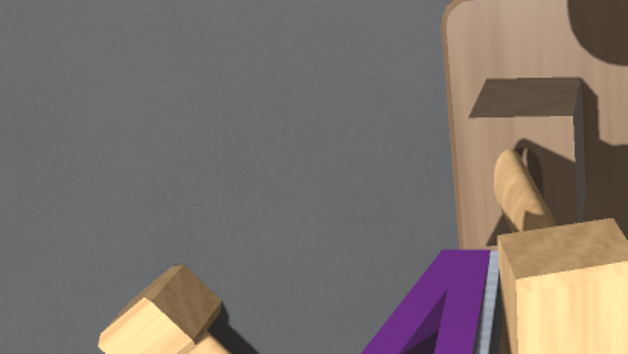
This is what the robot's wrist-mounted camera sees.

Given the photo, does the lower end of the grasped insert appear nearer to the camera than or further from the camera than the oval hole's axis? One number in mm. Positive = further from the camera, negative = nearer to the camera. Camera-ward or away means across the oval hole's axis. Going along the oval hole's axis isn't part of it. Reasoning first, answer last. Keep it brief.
Leading end at [509, 179], oval hole at [524, 182]
Gap along the axis ≈ 5.6 mm
Pushed straight in, it lands at [515, 159]
Its miss has a component of 18.9 px nearer to the camera
Scale that way ≈ 7.9 px/mm
Offset = 18.9 / 7.9 = 2.4 mm
Final answer: -2.4
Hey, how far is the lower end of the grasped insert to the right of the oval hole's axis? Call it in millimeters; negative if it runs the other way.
-1.8
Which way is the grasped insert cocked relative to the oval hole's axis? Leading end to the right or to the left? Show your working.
Leading end at [509, 179]
30 mm back along its center line: [581, 327]
If it were straight, that would be at [465, 318]
The difference has a component of 114.1 px to the right
At about 11.58 px/mm, that's 114.1 / 11.58 = 9.9 mm
Its back end leans asin(9.9 / 30) = 19° that way, so its leading end points to the left
Final answer: left
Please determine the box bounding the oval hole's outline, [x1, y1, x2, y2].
[506, 149, 542, 214]
